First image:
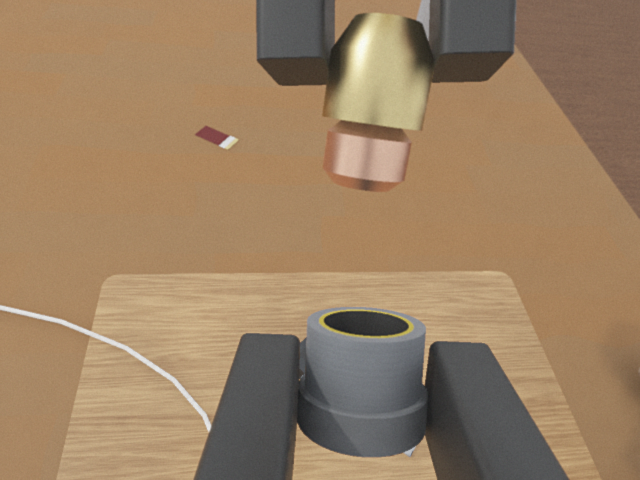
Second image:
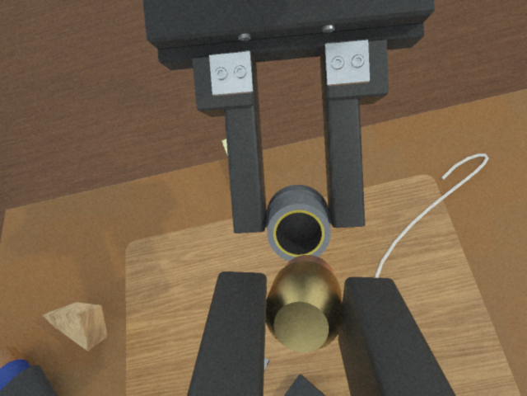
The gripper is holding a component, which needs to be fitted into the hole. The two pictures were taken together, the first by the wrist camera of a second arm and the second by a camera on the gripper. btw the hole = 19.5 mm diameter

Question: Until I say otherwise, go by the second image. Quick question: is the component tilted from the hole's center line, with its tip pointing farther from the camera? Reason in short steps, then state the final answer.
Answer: If it were straight, the component would be seen about 30° from end-on
It's seen about 22° from end-on
Its back end leans 30 - 22 = 8° closer to the camera, so its tip points farther from the camera
Answer: yes

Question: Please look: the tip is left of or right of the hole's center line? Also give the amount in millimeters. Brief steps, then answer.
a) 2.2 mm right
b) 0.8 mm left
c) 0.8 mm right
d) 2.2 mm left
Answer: Tip at [308, 277], hole at [298, 233]
Gap along the axis ≈ 31.1 mm
Pushed straight in, it lands at [304, 241]
Its miss has a component of 5.3 px right
Scale that way ≈ 2.36 px/mm
Offset = 5.3 / 2.36 = 2.2 mm
Answer: a

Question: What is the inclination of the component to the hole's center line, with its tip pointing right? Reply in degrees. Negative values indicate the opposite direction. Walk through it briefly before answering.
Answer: Tip at [308, 277]
30 mm back along its center line: [302, 318]
If it were straight, that would be at [314, 332]
The difference has a component of 10.5 px left
At about 3.63 px/mm, that's 10.5 / 3.63 = 2.9 mm
Its back end leans asin(2.9 / 30) = 6° that way, so its tip points right
Answer: 6

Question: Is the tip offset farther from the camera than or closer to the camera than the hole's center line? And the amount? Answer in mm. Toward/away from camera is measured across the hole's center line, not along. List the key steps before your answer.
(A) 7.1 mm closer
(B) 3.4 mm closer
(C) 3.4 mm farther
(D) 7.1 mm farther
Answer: The second image: tip at [308, 277], hole at [298, 233]
The first image: tip at [361, 185], hole at [365, 322]
Let g be the gap along the axis, d the offset away from the second image's camera, and s the offset to the right in the second image
s ≈ 2.3 mm
In the second image it looks 15.5 mm out along the axis: 0.4 g + 0.92 d - 0.02 s = 15.5
In the first image it looks 30.7 mm out along the axis: 0.96 g + 0.29 d - 0.04 s = 30.7
Solving: g = 31.0 mm, d = 3.4 mm
Answer: C

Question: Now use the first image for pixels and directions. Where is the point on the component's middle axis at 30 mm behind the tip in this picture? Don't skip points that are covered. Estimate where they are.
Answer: [384, 46]

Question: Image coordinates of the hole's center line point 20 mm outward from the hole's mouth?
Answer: [370, 235]

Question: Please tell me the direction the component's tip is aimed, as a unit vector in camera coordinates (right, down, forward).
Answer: [-0.14, 0.95, 0.26]

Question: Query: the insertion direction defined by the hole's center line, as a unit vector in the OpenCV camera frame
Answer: [-0.04, 0.99, 0.12]

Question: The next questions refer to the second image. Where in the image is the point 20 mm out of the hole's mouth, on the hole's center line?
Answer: [300, 255]

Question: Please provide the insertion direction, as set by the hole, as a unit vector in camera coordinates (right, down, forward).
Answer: [0.07, -0.31, 0.95]

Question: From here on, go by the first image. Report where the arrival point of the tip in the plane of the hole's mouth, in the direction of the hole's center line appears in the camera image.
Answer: [354, 317]
